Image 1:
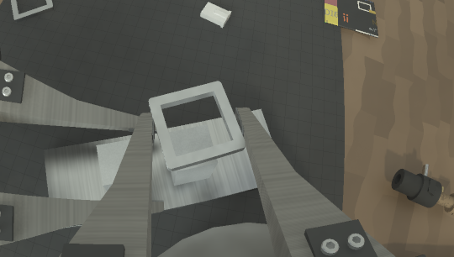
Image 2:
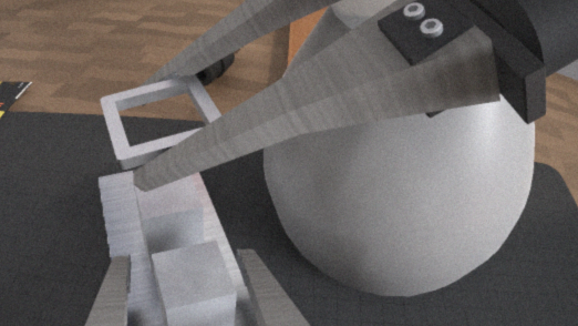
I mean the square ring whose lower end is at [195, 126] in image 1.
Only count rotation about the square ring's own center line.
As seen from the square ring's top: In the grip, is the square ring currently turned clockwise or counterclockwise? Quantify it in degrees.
13° counterclockwise
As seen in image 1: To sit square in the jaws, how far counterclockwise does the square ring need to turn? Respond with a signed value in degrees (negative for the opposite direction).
-13
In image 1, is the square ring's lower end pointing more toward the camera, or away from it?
Away
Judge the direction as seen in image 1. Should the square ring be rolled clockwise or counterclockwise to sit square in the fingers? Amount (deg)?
13° clockwise
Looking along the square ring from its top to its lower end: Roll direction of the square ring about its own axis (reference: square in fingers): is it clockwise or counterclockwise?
Counterclockwise
